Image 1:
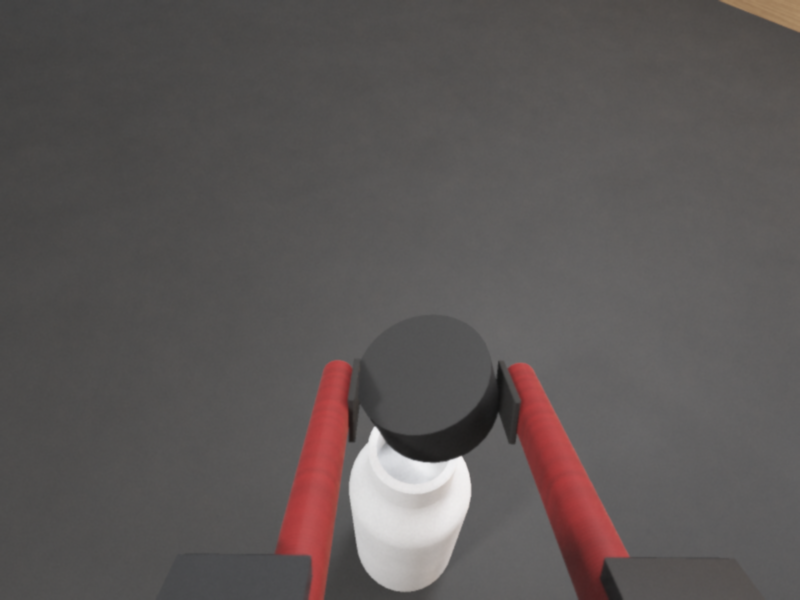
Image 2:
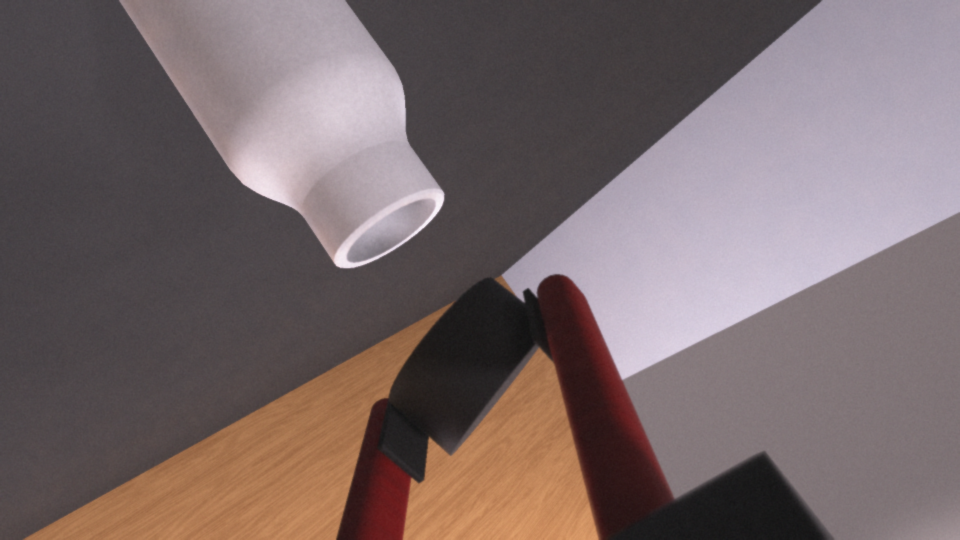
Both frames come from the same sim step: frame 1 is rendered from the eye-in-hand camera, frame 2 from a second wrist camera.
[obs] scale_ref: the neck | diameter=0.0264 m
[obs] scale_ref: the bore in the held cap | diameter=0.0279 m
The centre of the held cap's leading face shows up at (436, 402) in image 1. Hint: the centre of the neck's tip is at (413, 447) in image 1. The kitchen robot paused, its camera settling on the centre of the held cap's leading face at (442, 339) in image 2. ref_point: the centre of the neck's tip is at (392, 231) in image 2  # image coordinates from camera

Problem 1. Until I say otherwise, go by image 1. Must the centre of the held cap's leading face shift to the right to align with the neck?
no

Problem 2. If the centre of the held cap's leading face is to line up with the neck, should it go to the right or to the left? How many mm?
left, 5 mm

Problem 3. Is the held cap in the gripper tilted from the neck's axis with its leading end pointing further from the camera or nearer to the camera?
further

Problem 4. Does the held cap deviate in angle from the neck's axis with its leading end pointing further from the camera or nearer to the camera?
further

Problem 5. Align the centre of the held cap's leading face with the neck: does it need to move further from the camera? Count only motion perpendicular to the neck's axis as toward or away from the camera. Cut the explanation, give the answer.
no

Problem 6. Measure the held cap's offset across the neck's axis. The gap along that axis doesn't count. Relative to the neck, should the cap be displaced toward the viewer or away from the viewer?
Toward the viewer
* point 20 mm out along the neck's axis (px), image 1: (416, 413)
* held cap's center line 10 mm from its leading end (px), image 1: (427, 382)
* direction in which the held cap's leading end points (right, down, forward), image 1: [0.27, 0.63, 0.73]
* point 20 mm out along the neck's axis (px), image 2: (447, 311)
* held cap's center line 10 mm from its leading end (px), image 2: (480, 370)
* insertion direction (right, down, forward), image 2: [-0.58, -0.81, 0.13]
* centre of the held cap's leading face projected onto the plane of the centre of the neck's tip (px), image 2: (378, 245)
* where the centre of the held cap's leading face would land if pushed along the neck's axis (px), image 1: (429, 443)

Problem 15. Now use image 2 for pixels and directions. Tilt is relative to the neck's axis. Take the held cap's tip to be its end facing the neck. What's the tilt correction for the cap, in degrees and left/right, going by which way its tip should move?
16° right

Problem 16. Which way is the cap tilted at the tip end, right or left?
Left

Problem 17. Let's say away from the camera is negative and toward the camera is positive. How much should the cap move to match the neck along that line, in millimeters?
+3 mm

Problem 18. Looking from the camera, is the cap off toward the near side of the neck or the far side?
Far side
